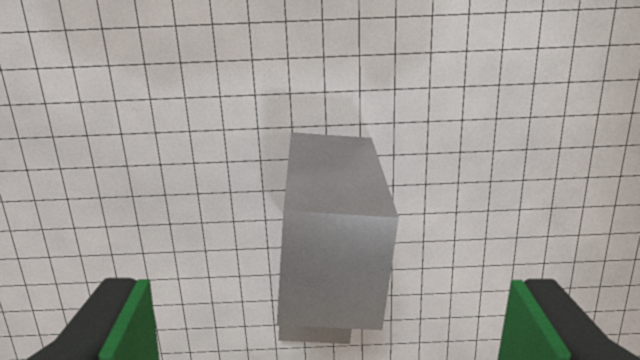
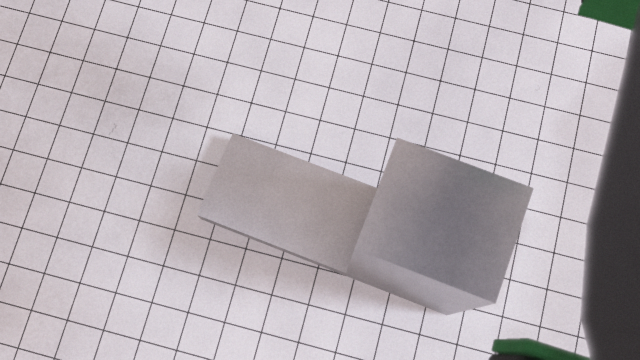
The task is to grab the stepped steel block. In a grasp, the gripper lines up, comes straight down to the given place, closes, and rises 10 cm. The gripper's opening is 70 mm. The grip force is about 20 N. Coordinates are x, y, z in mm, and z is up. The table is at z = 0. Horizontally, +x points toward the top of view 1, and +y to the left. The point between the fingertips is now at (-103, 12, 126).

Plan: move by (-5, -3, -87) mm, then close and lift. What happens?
It's held firmly, and lifts cleanly.

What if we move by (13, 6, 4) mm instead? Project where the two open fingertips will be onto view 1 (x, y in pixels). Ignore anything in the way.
(110, 281) and (486, 282)

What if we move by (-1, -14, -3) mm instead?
(229, 317) and (564, 317)

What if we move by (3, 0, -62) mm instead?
(207, 188) and (437, 189)

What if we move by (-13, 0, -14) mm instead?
(178, 332) and (475, 332)
